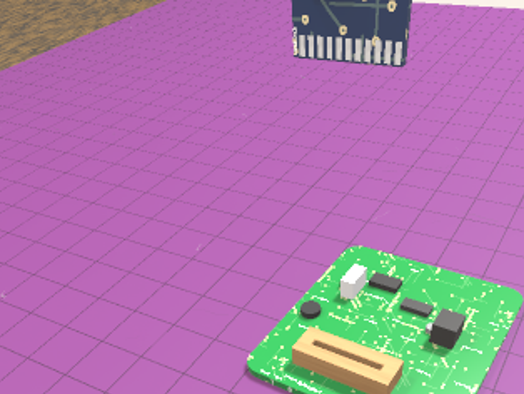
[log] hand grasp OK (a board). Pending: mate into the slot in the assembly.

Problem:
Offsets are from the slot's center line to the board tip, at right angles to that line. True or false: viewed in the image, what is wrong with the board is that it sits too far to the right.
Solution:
False
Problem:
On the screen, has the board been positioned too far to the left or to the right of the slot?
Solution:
It has been positioned too far to the left.
